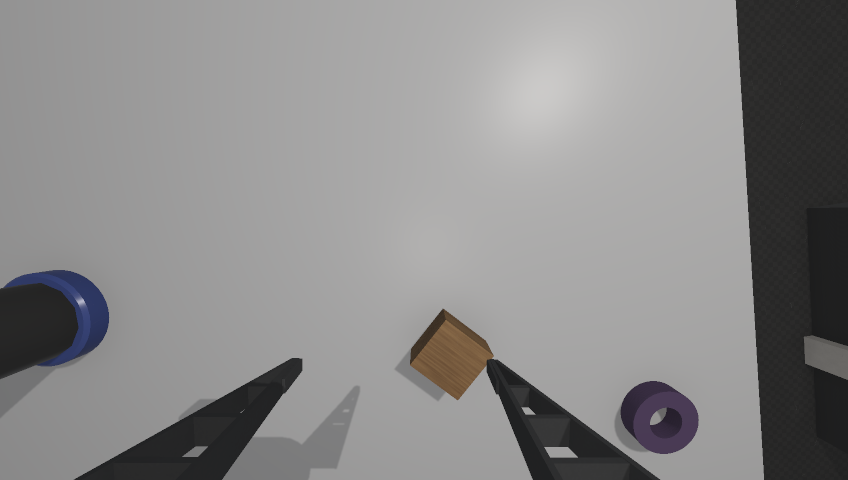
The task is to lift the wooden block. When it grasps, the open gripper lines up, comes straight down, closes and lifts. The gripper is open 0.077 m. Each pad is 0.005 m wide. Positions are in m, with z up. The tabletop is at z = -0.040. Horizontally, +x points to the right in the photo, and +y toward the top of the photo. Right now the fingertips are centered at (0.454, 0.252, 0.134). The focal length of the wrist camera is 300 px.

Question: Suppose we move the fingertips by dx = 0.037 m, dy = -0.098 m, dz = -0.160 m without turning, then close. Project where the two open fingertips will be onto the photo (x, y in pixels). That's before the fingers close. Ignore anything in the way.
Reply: (407, 380) and (486, 380)

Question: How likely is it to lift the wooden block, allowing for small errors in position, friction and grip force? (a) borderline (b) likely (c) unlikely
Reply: c

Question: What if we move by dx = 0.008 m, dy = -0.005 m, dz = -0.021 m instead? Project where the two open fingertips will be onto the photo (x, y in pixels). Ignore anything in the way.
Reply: (336, 353) and (493, 353)

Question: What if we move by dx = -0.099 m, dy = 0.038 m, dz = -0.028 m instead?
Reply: (120, 263) and (277, 265)

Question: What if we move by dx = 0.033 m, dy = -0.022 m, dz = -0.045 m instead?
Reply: (392, 363) and (526, 363)

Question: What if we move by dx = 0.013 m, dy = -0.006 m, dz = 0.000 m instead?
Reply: (334, 376) and (517, 377)
